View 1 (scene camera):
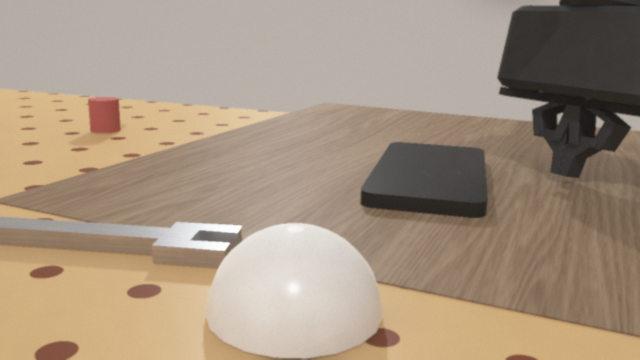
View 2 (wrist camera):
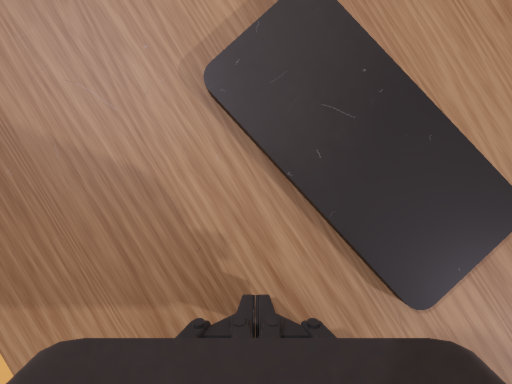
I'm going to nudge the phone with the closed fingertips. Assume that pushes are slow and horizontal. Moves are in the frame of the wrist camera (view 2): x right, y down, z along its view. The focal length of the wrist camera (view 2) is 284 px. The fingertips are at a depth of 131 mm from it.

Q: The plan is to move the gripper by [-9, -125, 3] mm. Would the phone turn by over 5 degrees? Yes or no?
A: Yes

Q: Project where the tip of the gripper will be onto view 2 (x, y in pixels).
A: [236, 43]

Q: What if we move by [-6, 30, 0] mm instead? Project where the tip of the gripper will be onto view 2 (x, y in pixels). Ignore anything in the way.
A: [243, 376]

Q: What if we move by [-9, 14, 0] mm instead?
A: [236, 341]
